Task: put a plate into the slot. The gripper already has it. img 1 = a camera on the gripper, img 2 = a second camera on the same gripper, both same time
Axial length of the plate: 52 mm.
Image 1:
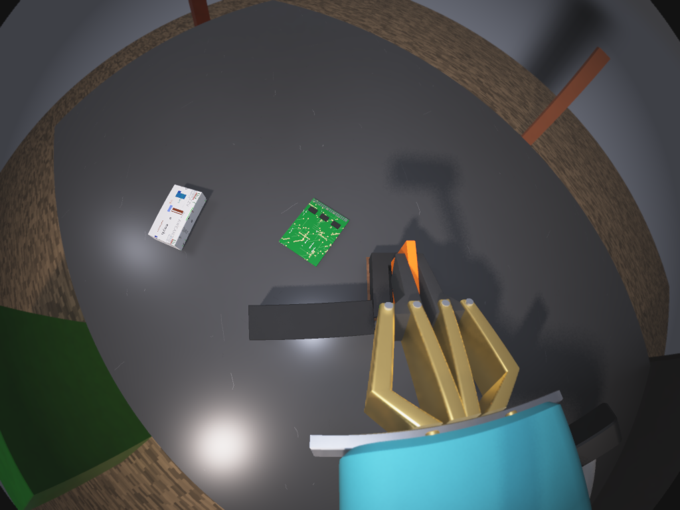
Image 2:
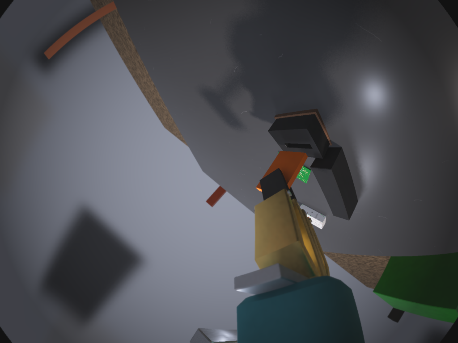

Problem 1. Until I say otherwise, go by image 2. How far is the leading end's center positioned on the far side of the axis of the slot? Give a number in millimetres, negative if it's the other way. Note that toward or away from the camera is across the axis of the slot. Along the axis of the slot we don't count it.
0.2
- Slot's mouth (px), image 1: [393, 285]
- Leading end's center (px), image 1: [395, 283]
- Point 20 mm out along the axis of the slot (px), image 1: [398, 281]
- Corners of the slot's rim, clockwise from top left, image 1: [388, 265], [395, 265], [398, 307], [390, 307]
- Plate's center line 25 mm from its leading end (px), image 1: [403, 277]
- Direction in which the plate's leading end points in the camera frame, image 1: [0.01, 0.29, 0.96]
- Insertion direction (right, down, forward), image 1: [0.01, 0.29, 0.96]
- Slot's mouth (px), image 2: [297, 145]
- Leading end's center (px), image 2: [293, 153]
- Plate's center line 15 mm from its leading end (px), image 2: [287, 164]
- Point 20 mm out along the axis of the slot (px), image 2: [289, 159]
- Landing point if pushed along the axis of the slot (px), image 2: [297, 146]
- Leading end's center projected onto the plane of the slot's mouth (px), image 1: [393, 285]
